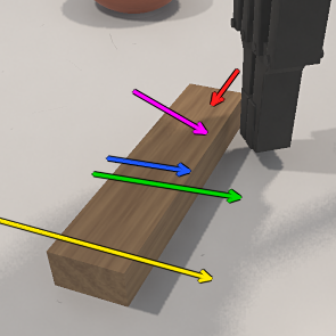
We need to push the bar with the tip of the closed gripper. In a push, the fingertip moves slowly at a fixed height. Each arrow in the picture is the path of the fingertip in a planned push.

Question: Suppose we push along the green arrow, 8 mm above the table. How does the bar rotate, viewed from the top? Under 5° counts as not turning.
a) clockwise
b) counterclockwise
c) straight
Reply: b

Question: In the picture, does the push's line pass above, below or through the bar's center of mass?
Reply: Below it

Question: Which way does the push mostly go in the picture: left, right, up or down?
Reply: right
